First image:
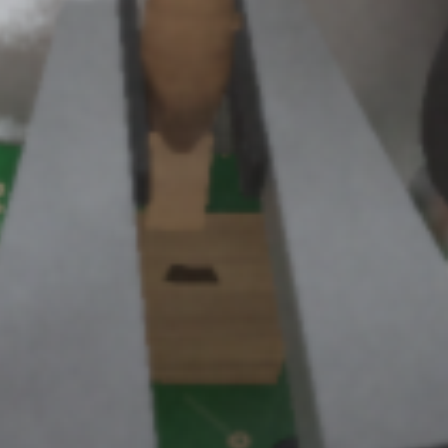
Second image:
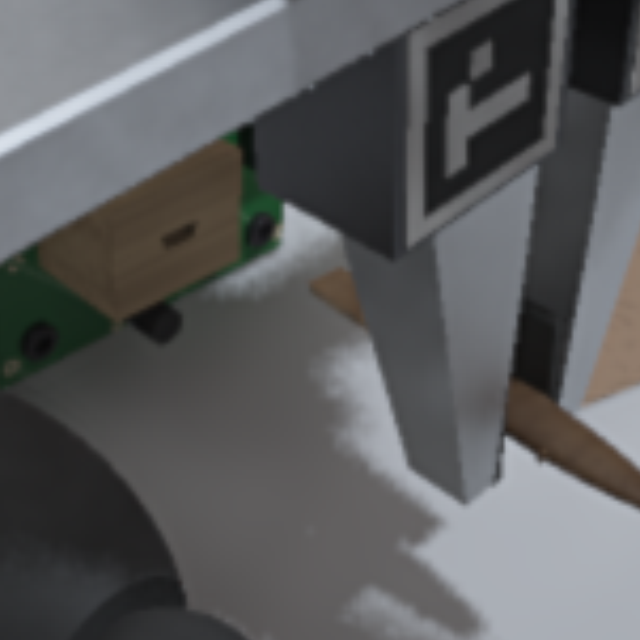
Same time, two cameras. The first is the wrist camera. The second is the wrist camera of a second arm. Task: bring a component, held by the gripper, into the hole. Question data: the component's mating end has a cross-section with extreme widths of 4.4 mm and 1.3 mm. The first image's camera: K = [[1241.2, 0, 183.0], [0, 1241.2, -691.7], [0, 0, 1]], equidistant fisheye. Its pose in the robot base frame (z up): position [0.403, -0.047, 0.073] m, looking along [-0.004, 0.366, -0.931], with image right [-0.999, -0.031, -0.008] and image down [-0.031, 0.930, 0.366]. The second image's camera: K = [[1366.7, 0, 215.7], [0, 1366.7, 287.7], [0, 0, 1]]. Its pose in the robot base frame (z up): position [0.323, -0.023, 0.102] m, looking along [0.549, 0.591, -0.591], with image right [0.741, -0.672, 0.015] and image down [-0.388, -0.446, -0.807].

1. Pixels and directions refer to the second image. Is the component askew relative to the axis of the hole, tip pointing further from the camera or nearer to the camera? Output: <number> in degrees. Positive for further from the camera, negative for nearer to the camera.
-1
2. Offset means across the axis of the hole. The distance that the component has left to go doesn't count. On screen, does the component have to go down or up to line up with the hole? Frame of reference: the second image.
Down
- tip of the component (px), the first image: (174, 223)
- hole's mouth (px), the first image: (191, 274)
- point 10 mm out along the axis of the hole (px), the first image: (195, 230)
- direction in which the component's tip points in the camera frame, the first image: [-0.04, 0.94, 0.33]
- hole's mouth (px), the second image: (179, 235)
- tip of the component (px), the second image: (322, 280)
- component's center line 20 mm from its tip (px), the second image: (487, 390)
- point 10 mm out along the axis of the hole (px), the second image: (245, 278)
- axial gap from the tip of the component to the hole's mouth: 18 mm
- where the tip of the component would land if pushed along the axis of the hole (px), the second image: (193, 200)
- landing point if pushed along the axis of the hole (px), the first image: (169, 306)
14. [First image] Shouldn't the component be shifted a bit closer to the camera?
No
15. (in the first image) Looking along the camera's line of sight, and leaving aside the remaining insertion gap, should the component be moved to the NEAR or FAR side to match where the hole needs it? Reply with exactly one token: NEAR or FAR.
FAR
